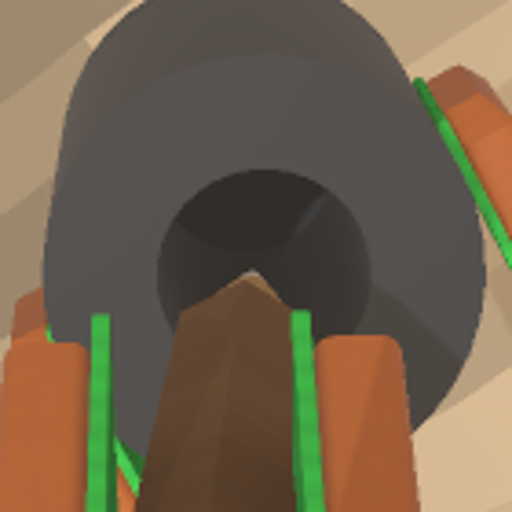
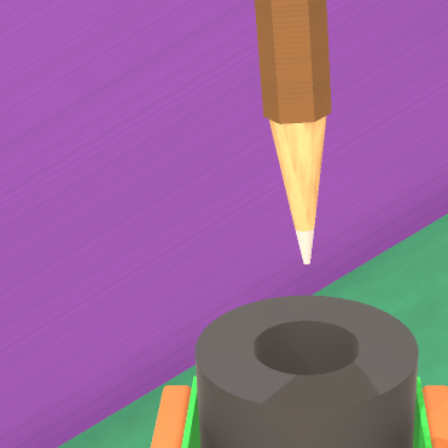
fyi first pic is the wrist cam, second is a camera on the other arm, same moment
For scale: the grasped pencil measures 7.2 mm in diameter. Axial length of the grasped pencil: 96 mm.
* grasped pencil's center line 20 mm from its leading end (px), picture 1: [240, 364]
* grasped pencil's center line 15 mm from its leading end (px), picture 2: [298, 134]
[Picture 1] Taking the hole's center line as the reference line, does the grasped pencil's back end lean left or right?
left
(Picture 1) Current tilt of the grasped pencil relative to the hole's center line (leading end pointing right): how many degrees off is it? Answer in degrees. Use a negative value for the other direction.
4
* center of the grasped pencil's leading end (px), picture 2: [306, 263]
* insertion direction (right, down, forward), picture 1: [0.00, -0.20, 0.98]
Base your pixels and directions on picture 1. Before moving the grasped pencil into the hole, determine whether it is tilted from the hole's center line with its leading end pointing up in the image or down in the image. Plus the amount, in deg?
0°
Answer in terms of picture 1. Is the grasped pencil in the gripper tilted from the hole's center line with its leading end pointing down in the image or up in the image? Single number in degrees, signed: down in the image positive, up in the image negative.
0
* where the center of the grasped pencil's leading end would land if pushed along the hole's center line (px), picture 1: [247, 243]
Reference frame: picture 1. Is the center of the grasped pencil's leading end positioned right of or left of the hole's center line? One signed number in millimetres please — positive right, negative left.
-1.0
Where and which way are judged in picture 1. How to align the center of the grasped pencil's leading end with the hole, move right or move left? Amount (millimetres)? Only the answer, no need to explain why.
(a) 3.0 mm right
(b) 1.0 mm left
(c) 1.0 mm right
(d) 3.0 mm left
c
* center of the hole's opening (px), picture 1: [264, 275]
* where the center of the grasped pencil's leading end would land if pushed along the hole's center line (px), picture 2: [306, 337]
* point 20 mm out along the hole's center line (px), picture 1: [278, 355]
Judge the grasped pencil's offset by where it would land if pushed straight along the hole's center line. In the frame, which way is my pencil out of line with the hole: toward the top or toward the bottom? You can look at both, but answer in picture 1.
top
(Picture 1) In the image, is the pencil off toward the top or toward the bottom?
Top
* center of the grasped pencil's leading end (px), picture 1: [252, 277]
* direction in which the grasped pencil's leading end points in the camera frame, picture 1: [0.07, -0.20, 0.98]
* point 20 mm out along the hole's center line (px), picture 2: [306, 184]
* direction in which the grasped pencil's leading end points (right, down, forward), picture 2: [0.07, 0.88, 0.46]
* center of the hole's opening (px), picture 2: [306, 346]
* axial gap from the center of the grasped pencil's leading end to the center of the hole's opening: 9.7 mm
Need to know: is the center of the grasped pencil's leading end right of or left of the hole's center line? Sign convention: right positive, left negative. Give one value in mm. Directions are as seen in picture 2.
0.0
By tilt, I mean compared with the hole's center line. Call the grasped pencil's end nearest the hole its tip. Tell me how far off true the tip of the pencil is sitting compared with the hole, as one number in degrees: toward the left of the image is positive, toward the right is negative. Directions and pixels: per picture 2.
-3°
